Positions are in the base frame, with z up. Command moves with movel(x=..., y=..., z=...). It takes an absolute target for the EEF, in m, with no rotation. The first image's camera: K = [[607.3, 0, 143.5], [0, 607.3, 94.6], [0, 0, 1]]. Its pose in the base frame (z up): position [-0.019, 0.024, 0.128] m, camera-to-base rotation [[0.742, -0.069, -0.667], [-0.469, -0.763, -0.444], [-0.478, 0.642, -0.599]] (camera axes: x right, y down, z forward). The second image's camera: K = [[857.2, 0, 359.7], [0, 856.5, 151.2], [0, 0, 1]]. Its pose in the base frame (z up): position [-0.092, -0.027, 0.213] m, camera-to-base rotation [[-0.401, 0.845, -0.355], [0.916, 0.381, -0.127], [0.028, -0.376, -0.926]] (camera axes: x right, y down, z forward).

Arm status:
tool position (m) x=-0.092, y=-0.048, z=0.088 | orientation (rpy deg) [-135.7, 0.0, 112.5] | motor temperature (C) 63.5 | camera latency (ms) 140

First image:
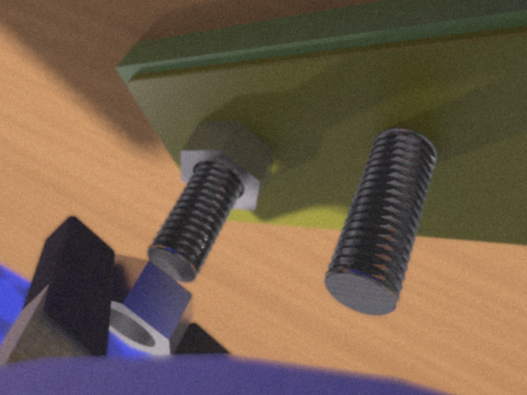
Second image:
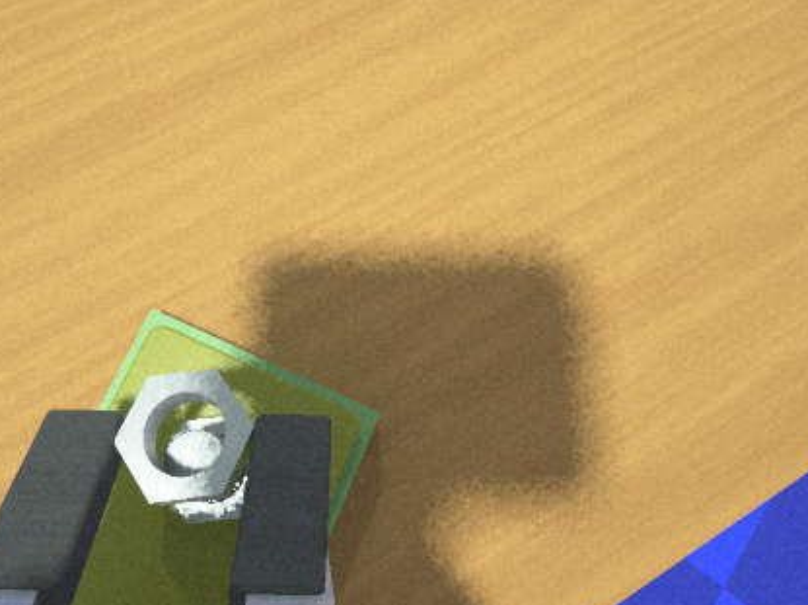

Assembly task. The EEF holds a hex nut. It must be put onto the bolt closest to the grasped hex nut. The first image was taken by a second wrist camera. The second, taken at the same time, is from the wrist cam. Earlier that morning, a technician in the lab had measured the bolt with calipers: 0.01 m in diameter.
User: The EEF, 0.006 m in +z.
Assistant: movel(x=-0.092, y=-0.048, z=0.094)
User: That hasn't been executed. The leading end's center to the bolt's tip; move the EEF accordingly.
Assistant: movel(x=-0.089, y=-0.047, z=0.085)
